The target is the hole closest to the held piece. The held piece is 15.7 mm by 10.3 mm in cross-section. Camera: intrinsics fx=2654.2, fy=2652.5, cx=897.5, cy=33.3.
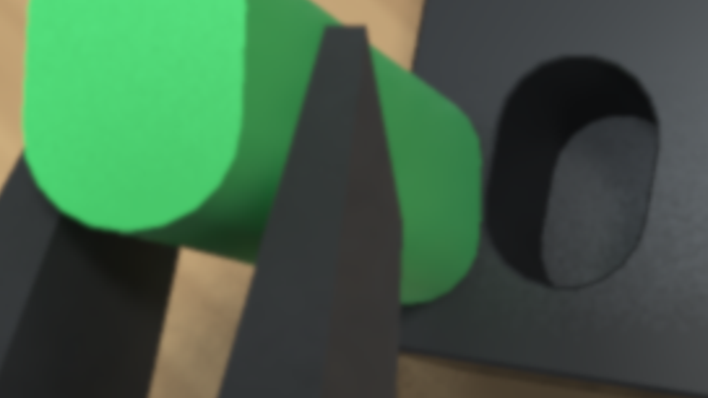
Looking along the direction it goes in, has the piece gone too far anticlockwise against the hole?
Yes

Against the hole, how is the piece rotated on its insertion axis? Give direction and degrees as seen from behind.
Anticlockwise 8.9°

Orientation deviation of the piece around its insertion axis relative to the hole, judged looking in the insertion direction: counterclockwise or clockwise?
counterclockwise

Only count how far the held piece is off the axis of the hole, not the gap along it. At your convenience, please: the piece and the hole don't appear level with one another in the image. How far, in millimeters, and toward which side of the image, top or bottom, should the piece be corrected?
Toward the top, 2.1 mm

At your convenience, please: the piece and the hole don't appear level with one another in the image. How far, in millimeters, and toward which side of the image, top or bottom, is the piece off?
Toward the bottom, 2.1 mm

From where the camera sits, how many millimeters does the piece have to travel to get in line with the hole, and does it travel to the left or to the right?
11.7 mm, to the right

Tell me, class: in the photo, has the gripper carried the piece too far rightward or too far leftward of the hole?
It has carried it too far leftward.
